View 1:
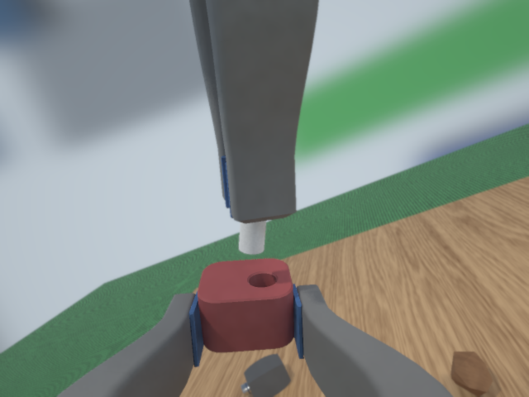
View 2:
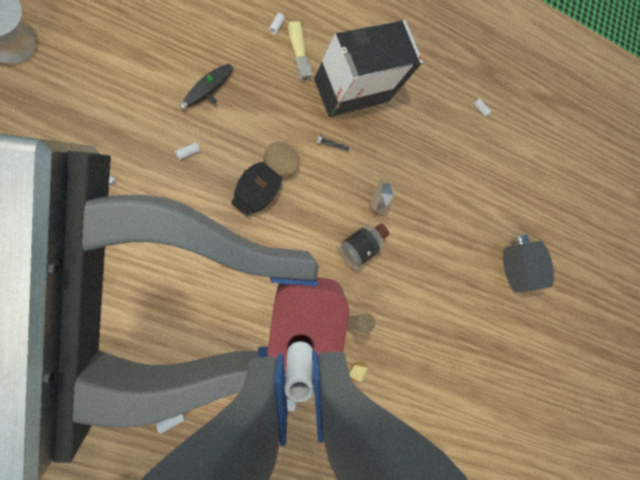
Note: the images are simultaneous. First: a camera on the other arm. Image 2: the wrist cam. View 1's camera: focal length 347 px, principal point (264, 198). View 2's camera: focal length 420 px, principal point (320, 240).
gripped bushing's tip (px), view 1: (251, 248)
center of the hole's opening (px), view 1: (262, 278)
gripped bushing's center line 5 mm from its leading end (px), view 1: (252, 234)
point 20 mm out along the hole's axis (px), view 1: (259, 223)
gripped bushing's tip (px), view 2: (300, 353)
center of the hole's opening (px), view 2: (300, 347)
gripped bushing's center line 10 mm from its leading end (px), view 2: (299, 371)
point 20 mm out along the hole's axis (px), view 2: (300, 374)
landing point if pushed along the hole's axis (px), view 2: (300, 339)
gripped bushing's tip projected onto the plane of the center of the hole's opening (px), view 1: (253, 280)
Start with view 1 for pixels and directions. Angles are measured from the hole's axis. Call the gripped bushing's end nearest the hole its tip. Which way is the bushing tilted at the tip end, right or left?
Left
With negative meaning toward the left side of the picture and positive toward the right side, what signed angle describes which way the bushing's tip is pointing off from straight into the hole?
-7°
